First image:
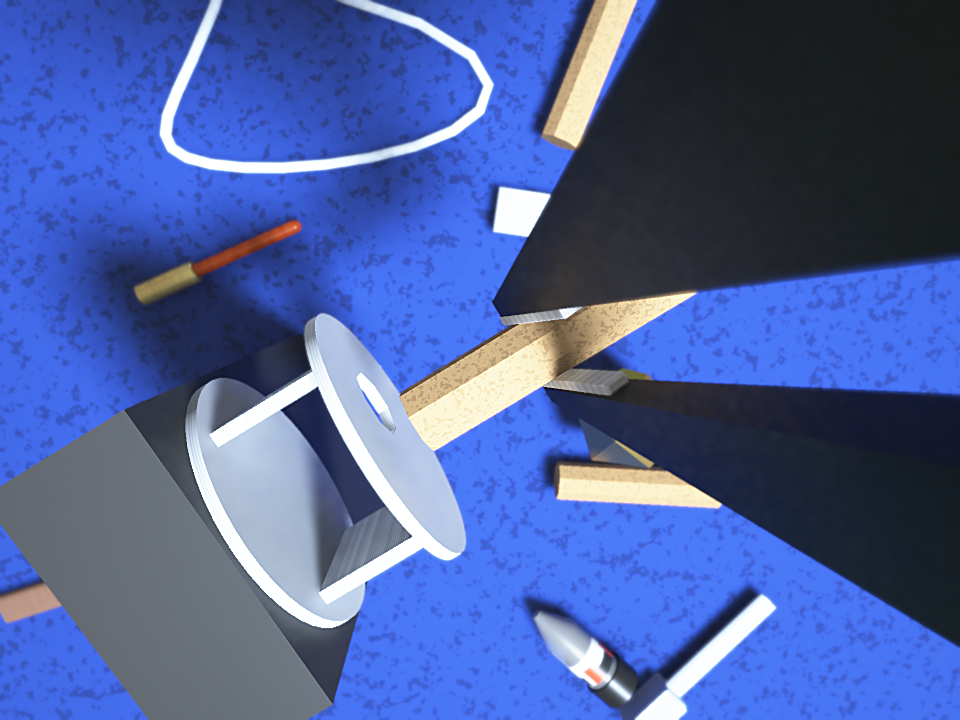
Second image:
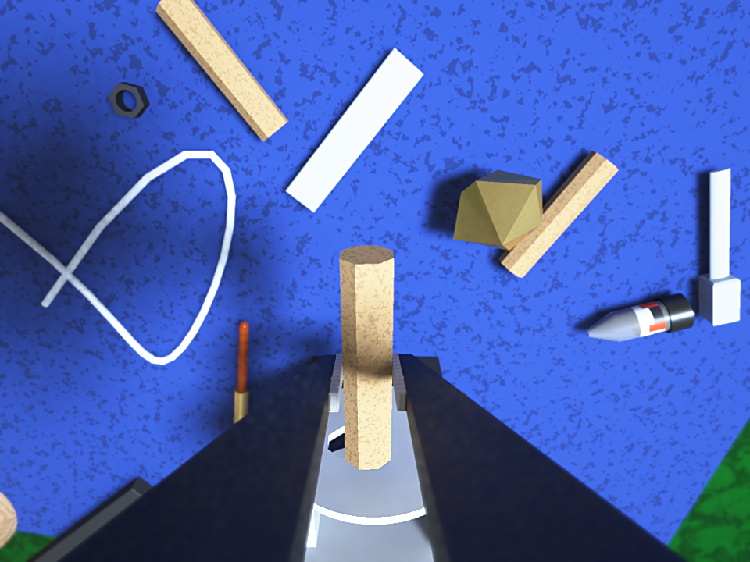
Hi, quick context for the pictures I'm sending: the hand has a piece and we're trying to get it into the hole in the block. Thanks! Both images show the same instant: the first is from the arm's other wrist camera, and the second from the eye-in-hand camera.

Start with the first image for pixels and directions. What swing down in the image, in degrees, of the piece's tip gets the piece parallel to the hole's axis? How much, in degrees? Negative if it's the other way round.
0
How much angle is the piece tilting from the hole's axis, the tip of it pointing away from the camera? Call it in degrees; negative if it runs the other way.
0
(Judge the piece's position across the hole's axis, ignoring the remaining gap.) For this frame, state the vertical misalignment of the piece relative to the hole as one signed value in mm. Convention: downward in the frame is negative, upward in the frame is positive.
-7.7 mm
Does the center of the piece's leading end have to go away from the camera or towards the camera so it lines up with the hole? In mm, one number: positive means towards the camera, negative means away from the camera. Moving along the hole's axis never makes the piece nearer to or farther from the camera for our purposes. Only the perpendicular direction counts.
-13.1
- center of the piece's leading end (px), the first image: (417, 420)
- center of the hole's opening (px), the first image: (377, 403)
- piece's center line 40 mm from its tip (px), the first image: (584, 319)
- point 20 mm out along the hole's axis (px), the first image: (452, 357)
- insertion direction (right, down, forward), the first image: [-0.85, 0.52, 0.04]
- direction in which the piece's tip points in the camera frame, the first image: [-0.85, 0.52, 0.04]
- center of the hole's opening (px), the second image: (351, 441)
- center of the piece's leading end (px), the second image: (368, 453)
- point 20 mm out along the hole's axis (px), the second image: (349, 390)
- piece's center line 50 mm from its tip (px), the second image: (367, 300)
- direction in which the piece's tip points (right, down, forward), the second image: [0.00, 0.92, 0.40]
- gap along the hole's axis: 8.0 mm
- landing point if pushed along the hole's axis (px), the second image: (368, 473)
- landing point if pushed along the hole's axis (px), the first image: (384, 440)
